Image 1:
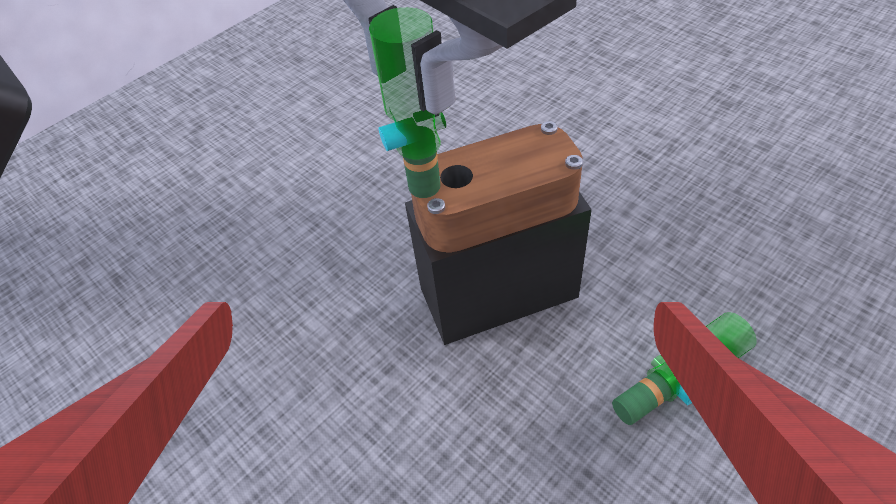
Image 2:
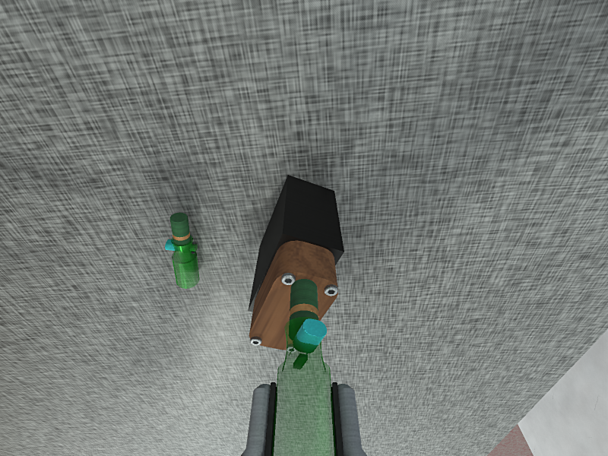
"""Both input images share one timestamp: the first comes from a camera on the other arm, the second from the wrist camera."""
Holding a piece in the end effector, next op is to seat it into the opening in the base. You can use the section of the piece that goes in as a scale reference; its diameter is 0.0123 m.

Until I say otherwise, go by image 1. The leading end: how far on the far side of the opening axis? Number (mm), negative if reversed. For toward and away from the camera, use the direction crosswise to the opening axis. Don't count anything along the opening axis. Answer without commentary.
-8.7

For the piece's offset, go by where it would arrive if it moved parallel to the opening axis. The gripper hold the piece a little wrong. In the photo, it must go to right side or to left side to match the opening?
Right side

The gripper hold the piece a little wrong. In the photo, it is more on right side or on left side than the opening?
Left side

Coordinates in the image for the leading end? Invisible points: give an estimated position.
(424, 186)

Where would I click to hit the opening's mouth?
(456, 176)

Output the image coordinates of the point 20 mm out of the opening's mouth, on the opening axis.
(453, 137)

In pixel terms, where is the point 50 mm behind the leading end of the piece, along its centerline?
(408, 76)

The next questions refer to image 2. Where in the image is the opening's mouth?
(303, 299)

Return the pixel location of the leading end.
(303, 287)

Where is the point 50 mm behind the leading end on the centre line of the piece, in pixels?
(303, 405)

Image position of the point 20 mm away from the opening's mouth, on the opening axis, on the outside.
(303, 335)

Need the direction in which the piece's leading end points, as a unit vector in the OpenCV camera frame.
[0.00, -0.62, 0.79]

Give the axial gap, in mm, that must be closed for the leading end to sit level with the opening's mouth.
5.1 mm

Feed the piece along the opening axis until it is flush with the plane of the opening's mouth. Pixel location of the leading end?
(303, 279)

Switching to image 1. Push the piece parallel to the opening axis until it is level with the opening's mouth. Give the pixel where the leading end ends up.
(426, 196)
